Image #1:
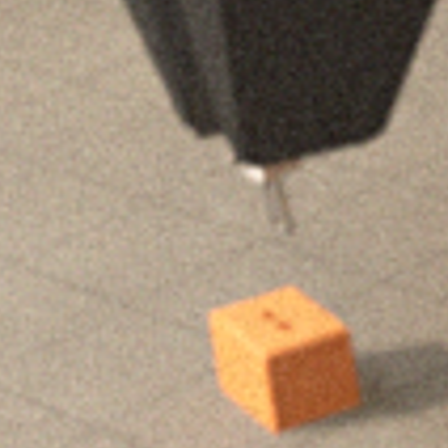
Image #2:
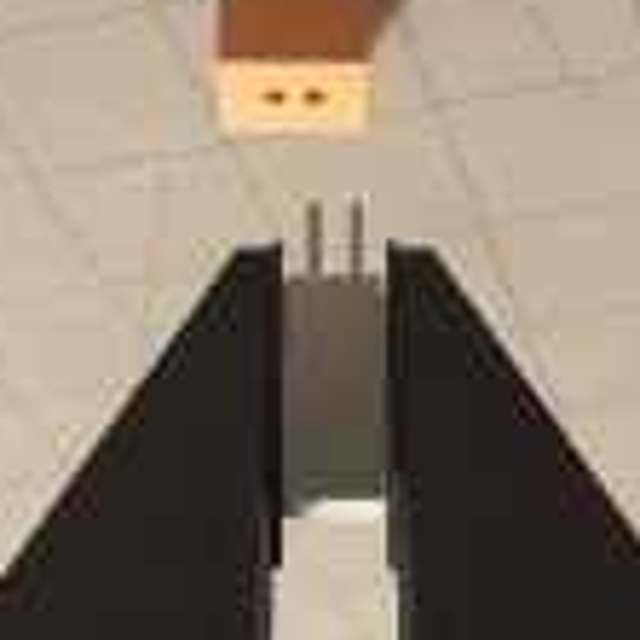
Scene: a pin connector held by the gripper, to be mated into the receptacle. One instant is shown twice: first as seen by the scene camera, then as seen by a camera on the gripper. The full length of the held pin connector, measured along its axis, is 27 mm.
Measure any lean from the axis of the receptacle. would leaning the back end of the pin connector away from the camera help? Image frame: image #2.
no
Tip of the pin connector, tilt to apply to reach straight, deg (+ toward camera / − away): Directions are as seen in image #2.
-5°
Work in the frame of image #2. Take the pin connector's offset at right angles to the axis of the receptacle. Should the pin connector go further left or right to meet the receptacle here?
left
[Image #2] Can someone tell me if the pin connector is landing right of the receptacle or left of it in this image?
It's landing right of it.
